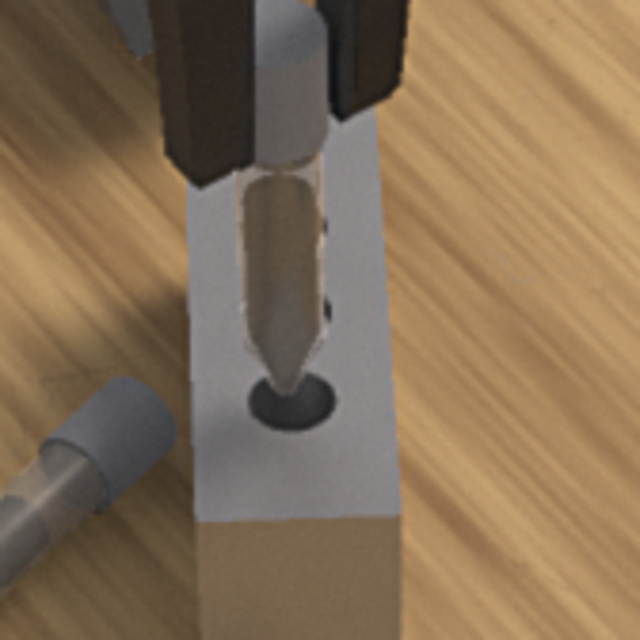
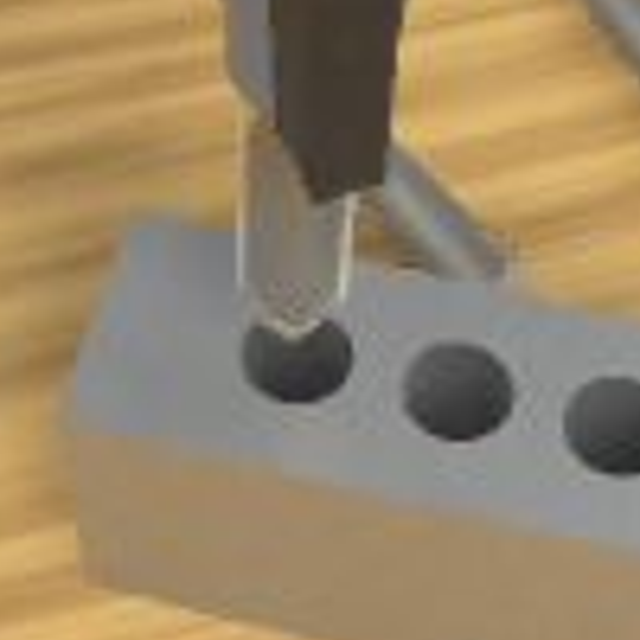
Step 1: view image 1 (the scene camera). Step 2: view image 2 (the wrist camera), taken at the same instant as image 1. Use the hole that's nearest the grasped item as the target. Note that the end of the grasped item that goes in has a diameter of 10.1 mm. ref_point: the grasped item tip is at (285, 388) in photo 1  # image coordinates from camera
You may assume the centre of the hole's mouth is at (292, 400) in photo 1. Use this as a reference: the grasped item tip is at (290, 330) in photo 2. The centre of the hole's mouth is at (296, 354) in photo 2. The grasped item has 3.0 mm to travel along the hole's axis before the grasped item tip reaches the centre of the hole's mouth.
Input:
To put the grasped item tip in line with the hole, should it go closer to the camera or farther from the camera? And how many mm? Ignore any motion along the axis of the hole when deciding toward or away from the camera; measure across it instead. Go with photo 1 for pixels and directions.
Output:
Farther, 0.9 mm

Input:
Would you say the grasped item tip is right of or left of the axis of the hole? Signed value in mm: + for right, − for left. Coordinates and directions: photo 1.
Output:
-0.8

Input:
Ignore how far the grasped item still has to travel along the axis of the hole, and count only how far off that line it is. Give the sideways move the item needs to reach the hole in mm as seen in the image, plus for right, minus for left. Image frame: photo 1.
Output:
+0.8 mm
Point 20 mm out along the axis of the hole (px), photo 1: (288, 280)
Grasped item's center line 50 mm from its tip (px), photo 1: (275, 71)
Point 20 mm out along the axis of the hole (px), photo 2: (302, 241)
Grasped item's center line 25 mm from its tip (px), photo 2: (296, 179)
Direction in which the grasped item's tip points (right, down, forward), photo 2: [-0.06, 0.65, 0.76]
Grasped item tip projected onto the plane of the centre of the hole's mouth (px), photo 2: (290, 345)
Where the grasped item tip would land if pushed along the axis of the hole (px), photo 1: (285, 406)
